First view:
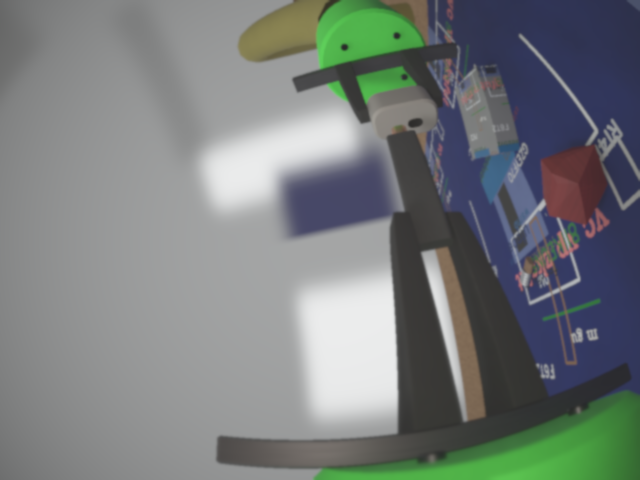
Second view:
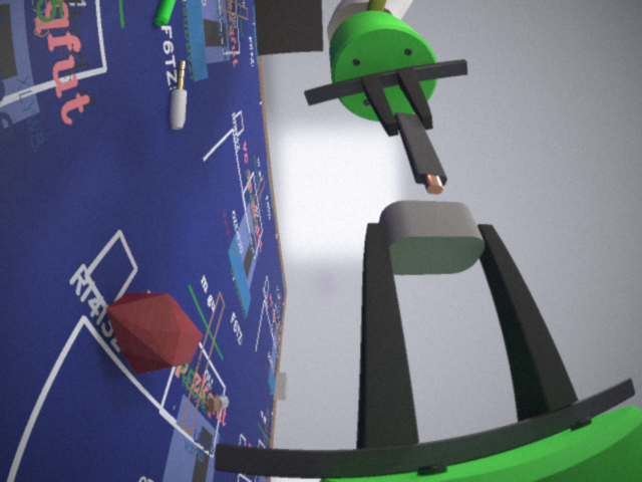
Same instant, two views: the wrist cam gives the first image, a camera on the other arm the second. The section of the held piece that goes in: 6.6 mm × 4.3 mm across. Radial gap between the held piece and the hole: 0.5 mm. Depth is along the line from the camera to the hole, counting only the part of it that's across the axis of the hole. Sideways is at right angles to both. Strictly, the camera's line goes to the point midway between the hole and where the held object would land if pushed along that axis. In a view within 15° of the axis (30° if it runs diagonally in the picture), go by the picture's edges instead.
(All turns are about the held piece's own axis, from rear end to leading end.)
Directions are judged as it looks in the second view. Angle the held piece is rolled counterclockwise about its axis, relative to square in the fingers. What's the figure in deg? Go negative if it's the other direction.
-19
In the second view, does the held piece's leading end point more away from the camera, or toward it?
toward
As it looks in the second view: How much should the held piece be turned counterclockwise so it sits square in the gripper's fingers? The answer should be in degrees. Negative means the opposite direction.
19
